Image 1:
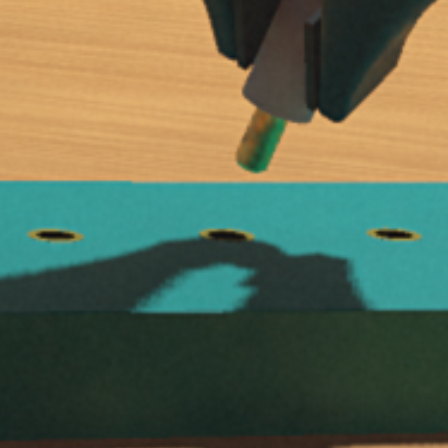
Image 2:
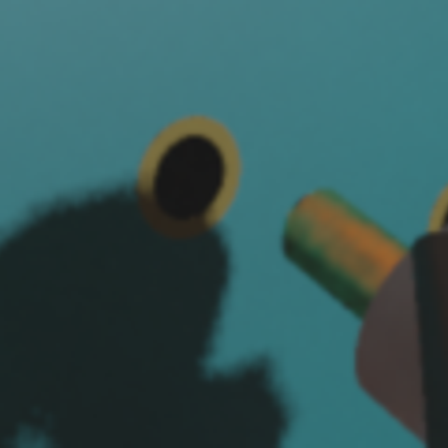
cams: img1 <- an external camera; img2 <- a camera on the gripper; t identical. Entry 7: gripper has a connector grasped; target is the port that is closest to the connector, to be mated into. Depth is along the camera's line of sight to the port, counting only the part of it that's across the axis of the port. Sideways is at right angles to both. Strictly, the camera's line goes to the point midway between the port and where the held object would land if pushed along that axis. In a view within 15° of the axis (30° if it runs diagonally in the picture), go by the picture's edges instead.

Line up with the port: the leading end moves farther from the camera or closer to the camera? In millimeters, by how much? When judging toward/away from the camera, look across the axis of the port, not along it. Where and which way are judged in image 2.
Closer, 2.7 mm
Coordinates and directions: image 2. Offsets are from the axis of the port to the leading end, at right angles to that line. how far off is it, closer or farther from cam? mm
farther, 2.7 mm
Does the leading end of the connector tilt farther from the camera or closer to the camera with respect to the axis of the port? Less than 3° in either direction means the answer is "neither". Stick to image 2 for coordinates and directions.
Closer
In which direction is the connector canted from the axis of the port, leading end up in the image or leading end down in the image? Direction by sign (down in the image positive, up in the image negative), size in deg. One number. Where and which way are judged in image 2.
-9.0
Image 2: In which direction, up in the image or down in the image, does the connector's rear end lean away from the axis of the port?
Down
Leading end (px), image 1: [248, 167]
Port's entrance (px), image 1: [226, 235]
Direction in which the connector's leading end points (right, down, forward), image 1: [-0.35, 0.87, 0.35]
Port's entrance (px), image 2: [189, 177]
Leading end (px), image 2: [303, 218]
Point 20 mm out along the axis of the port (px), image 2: [346, 261]
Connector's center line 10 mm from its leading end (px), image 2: [408, 302]
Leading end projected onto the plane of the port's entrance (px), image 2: [223, 177]
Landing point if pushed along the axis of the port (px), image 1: [243, 234]
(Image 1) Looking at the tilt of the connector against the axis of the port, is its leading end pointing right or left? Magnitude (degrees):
Left, 19.2°
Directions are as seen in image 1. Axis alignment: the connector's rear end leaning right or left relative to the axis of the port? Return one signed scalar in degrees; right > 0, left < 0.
+19.2
